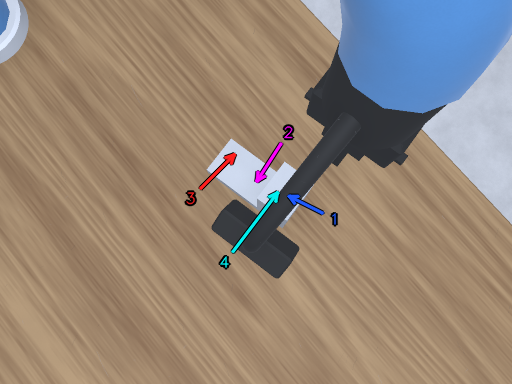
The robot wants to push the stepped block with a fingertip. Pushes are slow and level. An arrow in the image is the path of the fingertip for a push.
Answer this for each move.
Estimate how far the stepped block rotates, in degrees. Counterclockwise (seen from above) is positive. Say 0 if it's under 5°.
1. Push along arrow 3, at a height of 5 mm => -35
